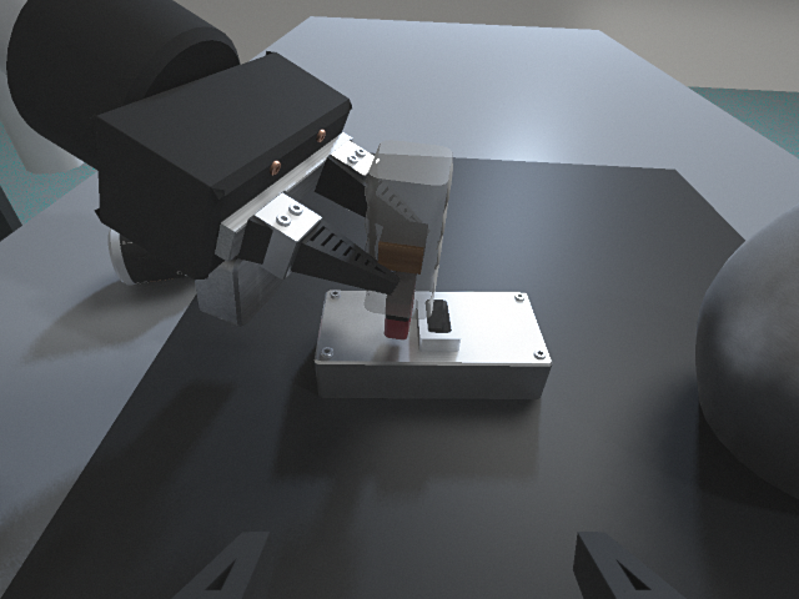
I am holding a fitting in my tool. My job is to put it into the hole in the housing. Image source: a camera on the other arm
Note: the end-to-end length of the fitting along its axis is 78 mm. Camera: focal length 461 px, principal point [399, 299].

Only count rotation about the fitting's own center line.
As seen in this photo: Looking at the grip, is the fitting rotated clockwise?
No

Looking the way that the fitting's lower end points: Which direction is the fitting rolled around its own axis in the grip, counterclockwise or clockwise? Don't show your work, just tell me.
Counterclockwise
